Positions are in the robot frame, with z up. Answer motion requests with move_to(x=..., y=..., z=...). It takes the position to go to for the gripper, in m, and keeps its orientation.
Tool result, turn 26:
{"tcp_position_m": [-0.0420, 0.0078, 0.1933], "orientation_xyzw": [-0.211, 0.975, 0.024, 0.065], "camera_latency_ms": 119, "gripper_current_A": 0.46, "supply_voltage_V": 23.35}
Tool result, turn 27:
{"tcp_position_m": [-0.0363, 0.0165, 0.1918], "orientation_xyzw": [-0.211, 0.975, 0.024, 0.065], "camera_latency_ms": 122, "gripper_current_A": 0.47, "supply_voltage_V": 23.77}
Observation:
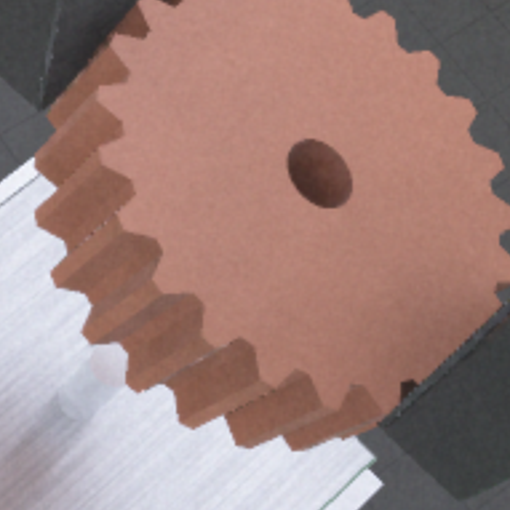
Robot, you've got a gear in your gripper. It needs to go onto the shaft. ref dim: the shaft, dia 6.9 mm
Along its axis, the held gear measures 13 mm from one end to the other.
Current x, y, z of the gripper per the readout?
[-0.0363, 0.0165, 0.1918]
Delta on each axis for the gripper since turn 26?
[0.0057, 0.0087, -0.0015]
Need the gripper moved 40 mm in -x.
move_to(x=-0.0763, y=0.0165, z=0.1918)
